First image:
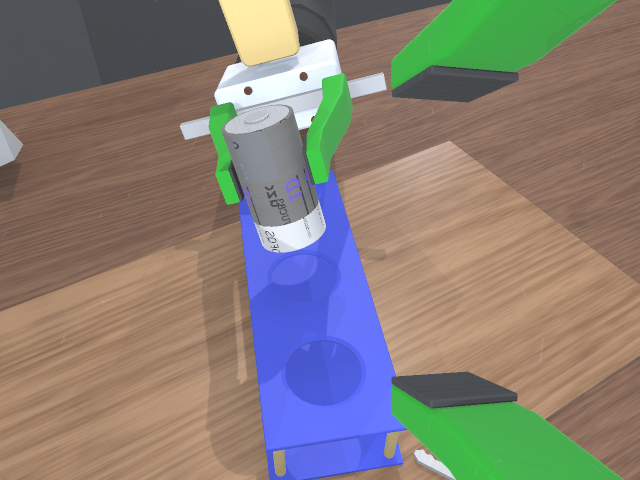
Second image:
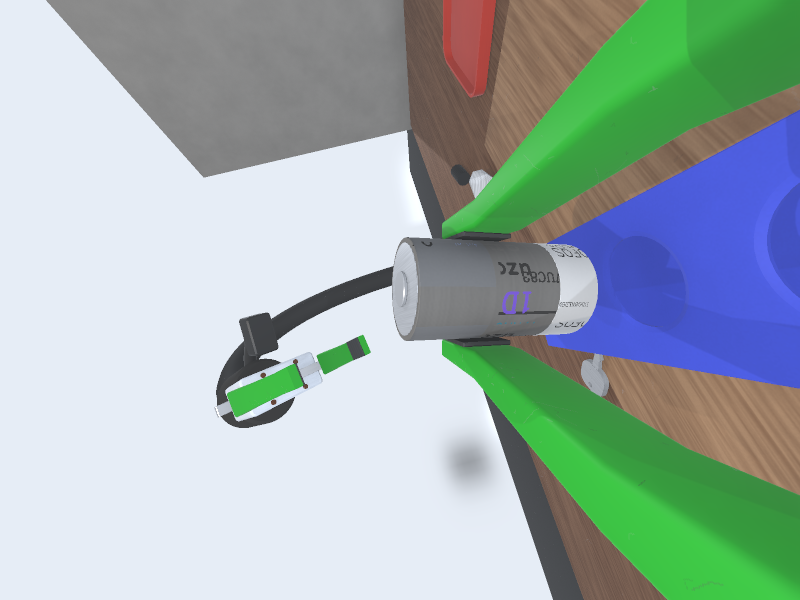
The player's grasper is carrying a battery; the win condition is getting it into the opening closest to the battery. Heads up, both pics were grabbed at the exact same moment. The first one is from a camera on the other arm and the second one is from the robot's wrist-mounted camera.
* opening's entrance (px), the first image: [304, 275]
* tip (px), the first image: [293, 233]
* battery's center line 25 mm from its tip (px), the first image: [279, 189]
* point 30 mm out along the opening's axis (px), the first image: [303, 234]
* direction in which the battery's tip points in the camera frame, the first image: [0.24, 0.83, 0.50]
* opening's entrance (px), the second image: [638, 282]
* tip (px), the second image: [560, 289]
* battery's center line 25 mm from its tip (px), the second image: [501, 289]
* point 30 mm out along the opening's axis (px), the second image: [563, 301]
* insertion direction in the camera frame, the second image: [0.97, -0.24, 0.03]
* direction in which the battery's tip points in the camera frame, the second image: [0.96, 0.00, 0.27]
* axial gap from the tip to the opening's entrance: 30.2 mm
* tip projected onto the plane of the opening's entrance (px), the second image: [637, 269]
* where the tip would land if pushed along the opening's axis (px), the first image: [295, 275]
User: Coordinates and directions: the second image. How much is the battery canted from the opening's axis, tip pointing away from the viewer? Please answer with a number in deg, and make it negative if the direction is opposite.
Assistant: +16
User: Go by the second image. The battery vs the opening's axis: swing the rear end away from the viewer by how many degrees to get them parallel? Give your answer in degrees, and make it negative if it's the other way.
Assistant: +16
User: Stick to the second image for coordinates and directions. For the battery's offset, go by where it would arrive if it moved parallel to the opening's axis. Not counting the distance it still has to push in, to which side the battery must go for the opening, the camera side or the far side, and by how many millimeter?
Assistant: To the far side, 1.5 mm.
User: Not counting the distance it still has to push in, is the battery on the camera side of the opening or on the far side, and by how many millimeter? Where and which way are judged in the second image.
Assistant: On the camera side, 1.5 mm.
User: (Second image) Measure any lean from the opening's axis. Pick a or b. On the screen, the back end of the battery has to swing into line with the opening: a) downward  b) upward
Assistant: a
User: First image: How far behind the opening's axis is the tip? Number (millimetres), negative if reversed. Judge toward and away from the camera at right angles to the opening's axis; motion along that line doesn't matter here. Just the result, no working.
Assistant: +0.6
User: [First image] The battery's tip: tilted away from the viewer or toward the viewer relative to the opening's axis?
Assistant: toward
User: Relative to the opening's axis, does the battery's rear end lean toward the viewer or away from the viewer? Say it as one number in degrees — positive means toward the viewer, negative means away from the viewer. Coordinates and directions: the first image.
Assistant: -14
